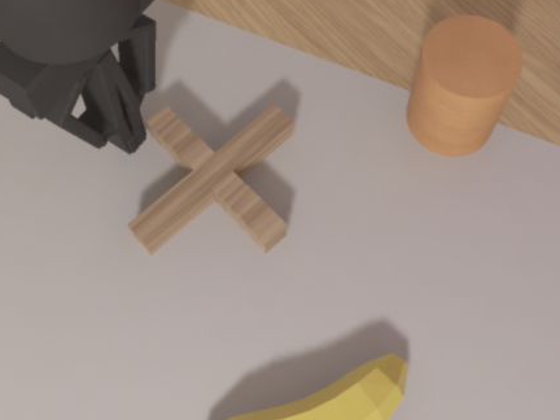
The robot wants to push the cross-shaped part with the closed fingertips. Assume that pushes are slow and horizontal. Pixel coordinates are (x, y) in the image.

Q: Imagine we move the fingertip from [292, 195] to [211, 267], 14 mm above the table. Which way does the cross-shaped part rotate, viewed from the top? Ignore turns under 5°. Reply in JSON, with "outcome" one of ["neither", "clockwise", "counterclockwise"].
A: {"outcome": "clockwise"}
